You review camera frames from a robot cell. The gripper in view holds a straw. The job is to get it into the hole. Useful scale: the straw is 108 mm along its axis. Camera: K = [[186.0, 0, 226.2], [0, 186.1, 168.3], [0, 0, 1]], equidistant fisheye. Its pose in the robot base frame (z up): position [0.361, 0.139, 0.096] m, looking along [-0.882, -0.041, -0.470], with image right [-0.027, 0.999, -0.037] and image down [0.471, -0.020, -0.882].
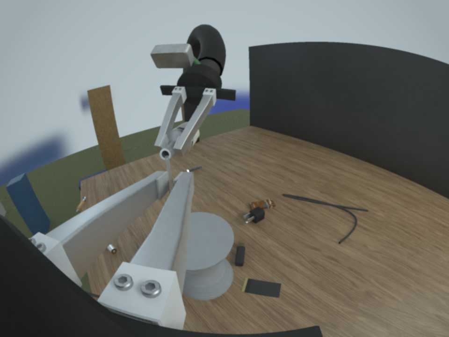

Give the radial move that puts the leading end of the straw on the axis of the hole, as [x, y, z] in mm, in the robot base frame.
[0.0, -5.9, 0.1]
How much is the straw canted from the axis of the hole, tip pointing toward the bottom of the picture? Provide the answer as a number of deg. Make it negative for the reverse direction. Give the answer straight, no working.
-1
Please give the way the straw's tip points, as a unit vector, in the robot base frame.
[-0.93, -0.37, -0.07]
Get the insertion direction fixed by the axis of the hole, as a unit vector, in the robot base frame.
[-1.00, 0.00, -0.10]
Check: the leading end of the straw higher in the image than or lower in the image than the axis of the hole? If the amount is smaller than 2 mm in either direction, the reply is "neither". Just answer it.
neither
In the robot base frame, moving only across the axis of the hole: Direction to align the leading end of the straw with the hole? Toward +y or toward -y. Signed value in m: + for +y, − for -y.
-0.0059
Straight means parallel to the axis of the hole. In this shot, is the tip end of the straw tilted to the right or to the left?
It's tilted to the left.
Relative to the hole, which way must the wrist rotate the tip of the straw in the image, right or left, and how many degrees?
Right, 21 degrees
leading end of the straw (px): x=166, y=157
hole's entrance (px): x=165, y=154
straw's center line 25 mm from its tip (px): x=167, y=164
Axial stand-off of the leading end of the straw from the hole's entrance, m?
Unclear at this size: probably 0.0000 to 0.0220 m. A closer look would help.
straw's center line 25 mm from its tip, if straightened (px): x=159, y=165
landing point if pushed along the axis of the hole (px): x=169, y=154
